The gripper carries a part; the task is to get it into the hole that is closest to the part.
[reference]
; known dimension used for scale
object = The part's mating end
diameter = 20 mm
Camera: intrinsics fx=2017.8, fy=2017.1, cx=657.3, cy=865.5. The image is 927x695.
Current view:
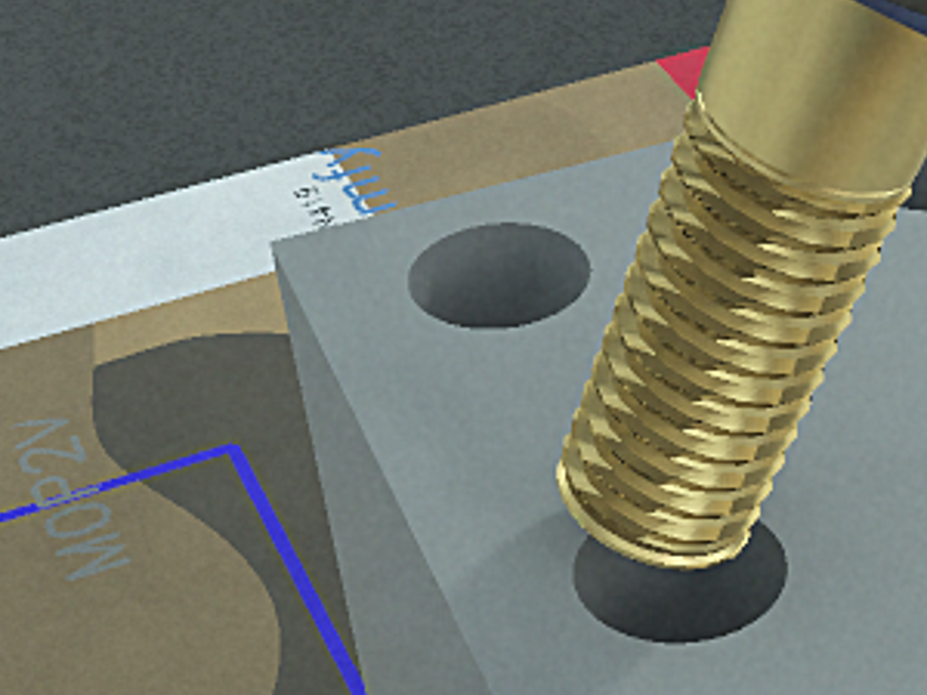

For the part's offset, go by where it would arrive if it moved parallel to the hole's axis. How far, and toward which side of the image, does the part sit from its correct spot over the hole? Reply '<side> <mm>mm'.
left 2.5mm
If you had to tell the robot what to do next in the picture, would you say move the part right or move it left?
I'd say move it right.
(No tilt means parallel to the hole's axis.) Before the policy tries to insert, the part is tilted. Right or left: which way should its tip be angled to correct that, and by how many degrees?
Right, 21 degrees
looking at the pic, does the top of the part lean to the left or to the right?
right
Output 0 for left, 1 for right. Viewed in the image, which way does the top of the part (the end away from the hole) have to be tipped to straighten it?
0
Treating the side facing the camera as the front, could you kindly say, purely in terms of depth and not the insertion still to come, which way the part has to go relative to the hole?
Toward the front
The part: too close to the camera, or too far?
Too far
